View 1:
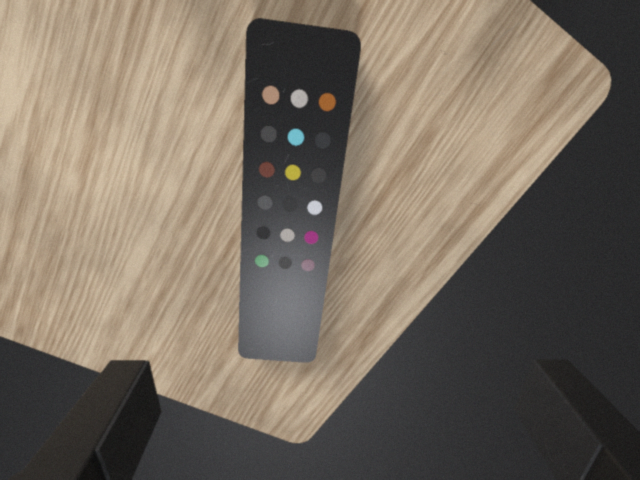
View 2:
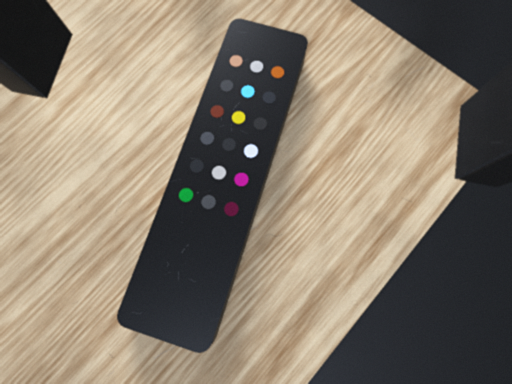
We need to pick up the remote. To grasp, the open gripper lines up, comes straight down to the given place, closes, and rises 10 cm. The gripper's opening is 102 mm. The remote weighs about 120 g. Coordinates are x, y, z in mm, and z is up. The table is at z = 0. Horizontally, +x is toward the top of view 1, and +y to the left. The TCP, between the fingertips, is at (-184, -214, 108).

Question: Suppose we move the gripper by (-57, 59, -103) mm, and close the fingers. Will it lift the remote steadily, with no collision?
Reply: No

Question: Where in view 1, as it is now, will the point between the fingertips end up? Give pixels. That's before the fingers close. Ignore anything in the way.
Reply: (229, 320)
